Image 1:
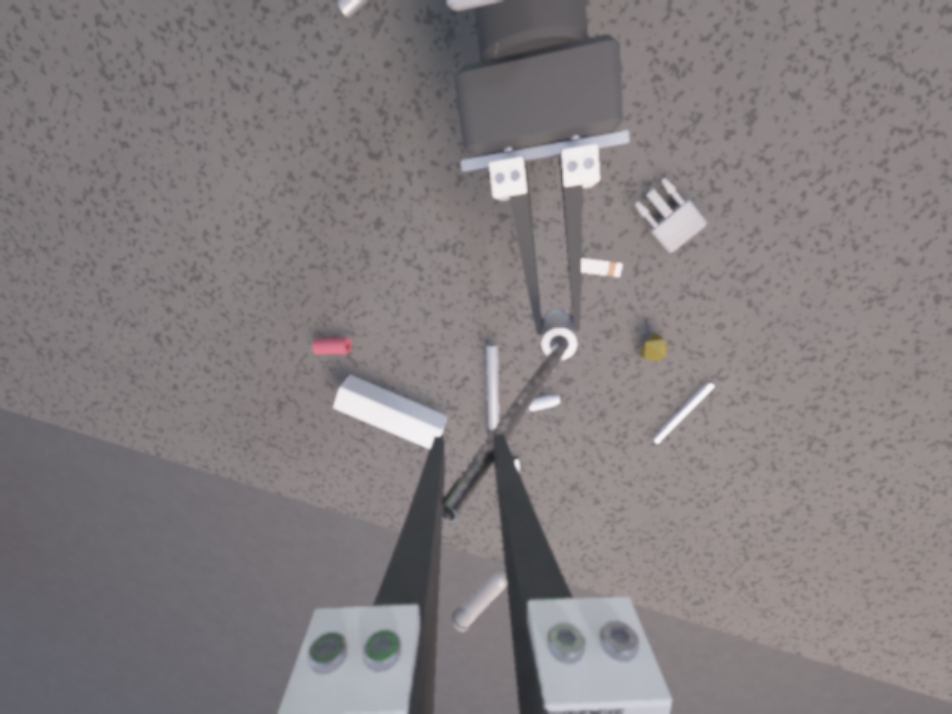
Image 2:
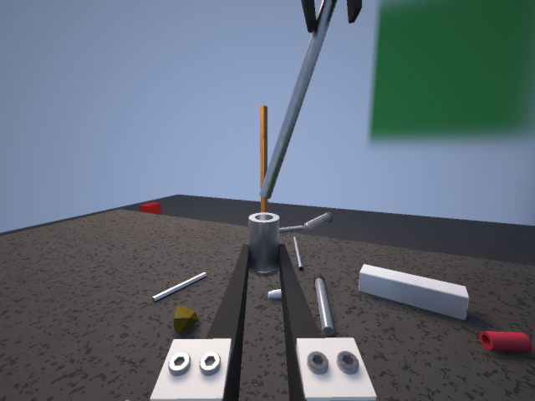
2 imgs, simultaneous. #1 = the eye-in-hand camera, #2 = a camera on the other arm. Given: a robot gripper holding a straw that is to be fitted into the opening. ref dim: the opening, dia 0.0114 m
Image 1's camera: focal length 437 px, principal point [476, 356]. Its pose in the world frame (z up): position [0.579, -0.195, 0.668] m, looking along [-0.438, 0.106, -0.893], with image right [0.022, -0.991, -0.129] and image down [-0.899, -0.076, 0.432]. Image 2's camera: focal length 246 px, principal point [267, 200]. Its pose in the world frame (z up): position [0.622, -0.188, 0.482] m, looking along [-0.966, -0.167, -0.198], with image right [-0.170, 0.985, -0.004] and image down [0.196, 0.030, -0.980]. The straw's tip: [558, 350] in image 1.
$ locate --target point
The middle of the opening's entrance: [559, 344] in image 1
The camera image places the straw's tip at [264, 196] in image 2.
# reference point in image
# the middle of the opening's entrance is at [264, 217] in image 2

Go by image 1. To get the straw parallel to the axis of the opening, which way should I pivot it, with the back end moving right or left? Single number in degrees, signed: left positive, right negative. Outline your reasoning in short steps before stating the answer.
Tip at [558, 350]
50 mm back along its center line: [526, 397]
If it were straight, that would be at [562, 394]
The difference has a component of 36.2 px left
At about 2.36 px/mm, that's 36.2 / 2.36 = 15.3 mm
Its back end leans asin(15.3 / 50) = 18° that way, so its tip points right
Answer: -18
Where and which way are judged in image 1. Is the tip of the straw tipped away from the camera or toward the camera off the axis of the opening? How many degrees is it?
Toward, 2°
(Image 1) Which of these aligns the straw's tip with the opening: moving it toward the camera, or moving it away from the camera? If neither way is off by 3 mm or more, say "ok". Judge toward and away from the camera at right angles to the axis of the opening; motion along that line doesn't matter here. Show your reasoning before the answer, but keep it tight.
Image 1: tip at [558, 350], opening at [559, 344]
Image 2: tip at [264, 196], opening at [264, 217]
Let g be the gap along the axis, d the offset away from image 1's camera, and s the offset to the right in image 1
s ≈ -0.4 mm
In image 1 it looks 3.4 mm out along the axis: 0.35 g + 0.93 d = 3.4
In image 2 it looks 12.1 mm out along the axis: 0.95 g + 0.32 d = 12.1
Solving: g = 13.2 mm, d = -1.3 mm
Answer: ok
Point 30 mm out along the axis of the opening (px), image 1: [560, 365]
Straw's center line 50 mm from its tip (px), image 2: [293, 111]
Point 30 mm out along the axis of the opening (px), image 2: [264, 167]
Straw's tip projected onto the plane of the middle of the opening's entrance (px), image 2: [264, 217]
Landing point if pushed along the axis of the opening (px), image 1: [558, 341]
